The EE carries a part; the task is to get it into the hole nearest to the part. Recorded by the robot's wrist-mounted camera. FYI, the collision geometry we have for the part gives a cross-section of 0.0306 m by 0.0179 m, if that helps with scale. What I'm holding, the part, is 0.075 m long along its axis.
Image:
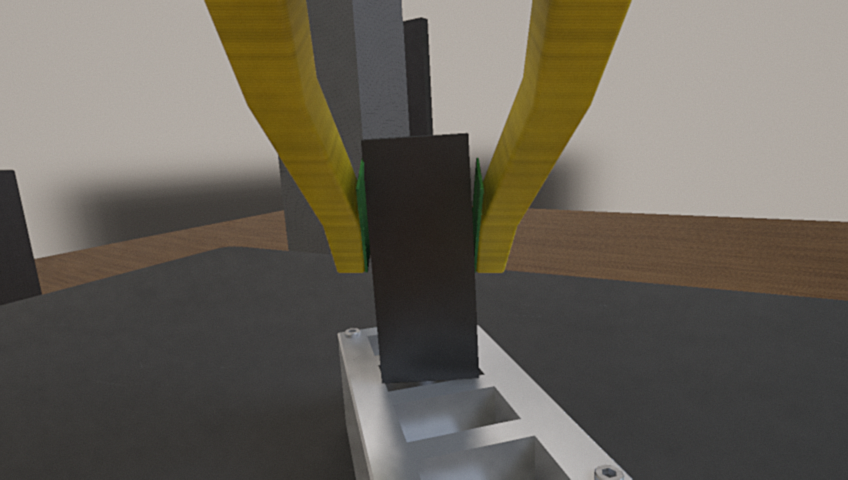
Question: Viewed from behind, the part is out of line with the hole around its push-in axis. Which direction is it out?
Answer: Clockwise
